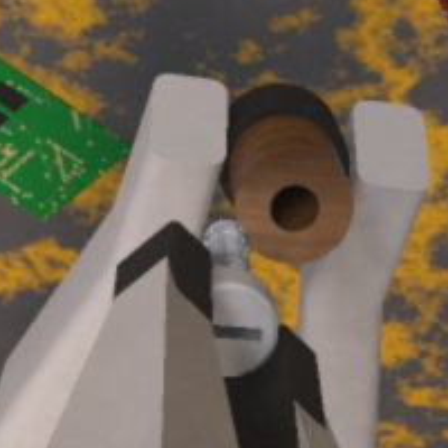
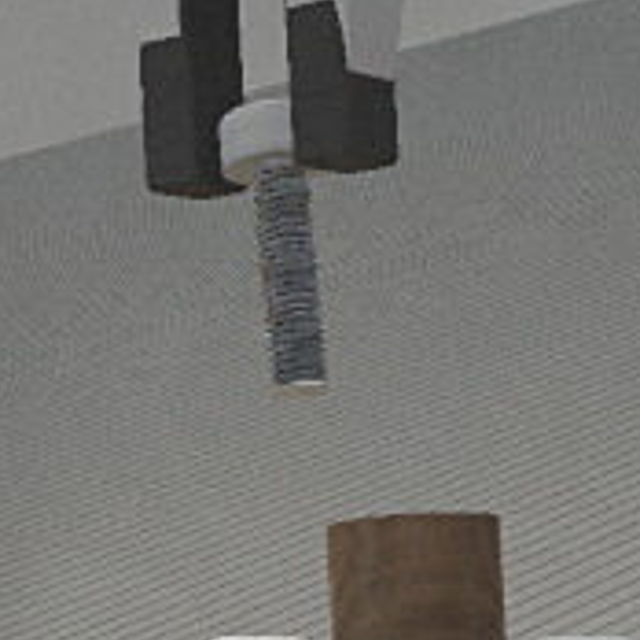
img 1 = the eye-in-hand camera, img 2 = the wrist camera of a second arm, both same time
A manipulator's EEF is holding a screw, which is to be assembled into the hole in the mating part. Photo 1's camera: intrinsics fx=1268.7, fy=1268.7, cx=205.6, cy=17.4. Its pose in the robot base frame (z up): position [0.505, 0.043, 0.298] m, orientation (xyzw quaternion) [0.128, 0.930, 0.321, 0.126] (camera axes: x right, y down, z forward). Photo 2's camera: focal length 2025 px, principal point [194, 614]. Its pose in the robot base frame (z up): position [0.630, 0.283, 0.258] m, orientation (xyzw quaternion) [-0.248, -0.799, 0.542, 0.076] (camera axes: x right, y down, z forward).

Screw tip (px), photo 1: [226, 240]
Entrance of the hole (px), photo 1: [294, 208]
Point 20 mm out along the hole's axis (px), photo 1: [312, 279]
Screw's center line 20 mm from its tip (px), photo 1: [227, 316]
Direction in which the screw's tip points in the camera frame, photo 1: [0.01, -0.19, 0.98]
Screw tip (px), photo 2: [300, 391]
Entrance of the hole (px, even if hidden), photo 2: [412, 522]
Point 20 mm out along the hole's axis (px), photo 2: [398, 283]
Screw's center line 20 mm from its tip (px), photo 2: [278, 157]
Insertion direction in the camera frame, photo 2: [0.05, 1.00, -0.07]
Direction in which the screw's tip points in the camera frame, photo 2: [0.09, 0.99, -0.10]
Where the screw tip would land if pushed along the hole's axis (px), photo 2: [307, 527]
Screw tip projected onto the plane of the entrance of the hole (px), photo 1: [222, 202]
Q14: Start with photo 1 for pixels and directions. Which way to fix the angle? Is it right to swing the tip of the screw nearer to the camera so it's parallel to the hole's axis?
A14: Yes
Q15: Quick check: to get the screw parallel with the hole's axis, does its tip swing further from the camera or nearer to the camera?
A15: Nearer
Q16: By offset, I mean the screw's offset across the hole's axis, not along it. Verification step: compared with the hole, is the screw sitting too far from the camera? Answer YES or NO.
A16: NO
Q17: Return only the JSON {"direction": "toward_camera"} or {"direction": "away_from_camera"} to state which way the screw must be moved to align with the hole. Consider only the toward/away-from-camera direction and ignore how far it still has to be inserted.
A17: {"direction": "away_from_camera"}
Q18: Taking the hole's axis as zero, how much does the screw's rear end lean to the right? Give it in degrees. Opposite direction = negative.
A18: -2
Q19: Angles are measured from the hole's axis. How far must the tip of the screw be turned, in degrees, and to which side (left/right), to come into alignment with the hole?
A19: 2 degrees, left
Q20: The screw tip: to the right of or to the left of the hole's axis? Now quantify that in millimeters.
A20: Left, 8 mm
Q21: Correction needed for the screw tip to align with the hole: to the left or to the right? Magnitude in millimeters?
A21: Right, 8 mm
